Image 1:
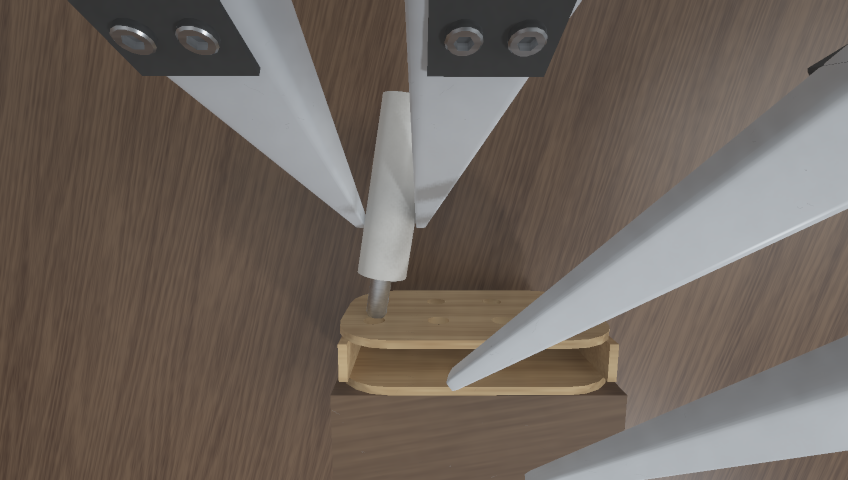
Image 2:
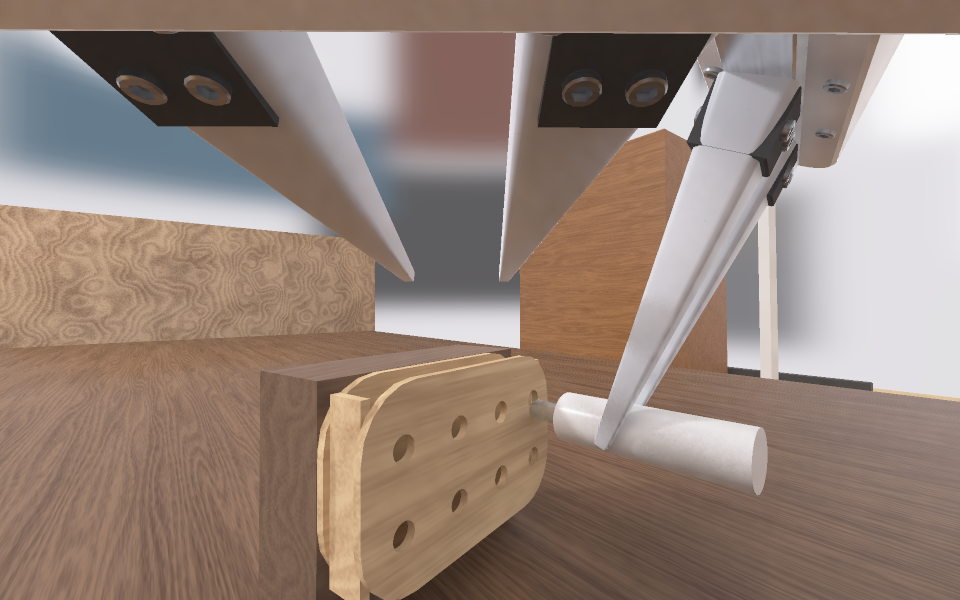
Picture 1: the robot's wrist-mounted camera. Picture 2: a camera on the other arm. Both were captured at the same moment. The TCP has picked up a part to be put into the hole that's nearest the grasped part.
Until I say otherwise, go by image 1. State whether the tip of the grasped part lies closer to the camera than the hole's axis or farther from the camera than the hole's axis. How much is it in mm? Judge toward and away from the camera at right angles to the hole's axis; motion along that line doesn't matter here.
farther, 3.4 mm
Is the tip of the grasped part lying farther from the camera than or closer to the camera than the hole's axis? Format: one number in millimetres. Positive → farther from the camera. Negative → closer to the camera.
3.4
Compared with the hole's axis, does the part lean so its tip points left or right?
left
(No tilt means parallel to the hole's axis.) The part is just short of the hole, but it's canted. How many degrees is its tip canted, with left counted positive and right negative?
+9°
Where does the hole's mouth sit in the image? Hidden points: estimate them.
(374, 320)
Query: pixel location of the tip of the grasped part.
(375, 315)
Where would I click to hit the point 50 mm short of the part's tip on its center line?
(395, 183)
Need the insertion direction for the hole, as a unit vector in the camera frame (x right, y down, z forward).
[0.00, 0.99, 0.15]
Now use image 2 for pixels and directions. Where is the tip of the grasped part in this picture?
(534, 408)
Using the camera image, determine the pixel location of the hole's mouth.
(533, 399)
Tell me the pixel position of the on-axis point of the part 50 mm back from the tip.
(653, 436)
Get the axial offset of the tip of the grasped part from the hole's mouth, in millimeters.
0.6 mm
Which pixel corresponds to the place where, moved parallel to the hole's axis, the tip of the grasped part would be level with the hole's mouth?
(532, 408)
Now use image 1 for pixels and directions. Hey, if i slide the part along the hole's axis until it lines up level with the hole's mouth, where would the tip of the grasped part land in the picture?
(375, 317)
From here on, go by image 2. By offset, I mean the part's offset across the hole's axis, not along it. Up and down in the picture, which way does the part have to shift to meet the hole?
Up
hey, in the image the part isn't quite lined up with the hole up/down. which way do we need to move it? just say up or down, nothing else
up
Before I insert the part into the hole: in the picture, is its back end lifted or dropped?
Dropped
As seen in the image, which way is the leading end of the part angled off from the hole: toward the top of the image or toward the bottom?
top
